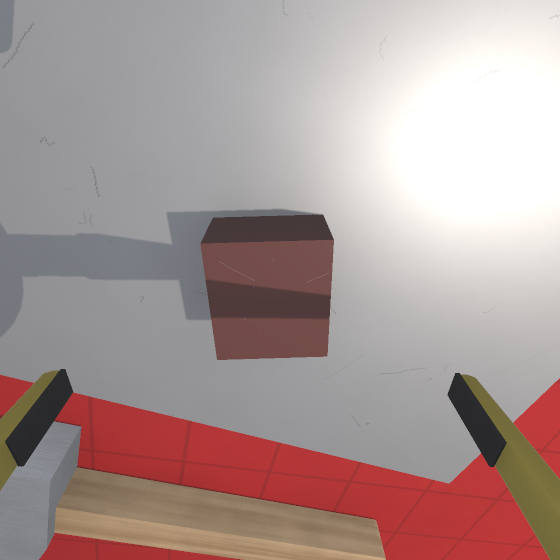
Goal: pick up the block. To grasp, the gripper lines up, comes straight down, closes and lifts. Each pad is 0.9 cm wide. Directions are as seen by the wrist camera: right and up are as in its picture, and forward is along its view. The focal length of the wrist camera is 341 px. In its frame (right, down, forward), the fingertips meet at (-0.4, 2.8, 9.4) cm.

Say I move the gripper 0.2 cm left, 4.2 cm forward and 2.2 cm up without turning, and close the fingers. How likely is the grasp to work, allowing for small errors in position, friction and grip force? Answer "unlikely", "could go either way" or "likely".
likely

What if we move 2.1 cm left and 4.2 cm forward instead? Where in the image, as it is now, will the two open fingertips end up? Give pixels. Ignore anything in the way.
(83, 349) and (347, 352)

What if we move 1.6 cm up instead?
(70, 321) and (450, 326)
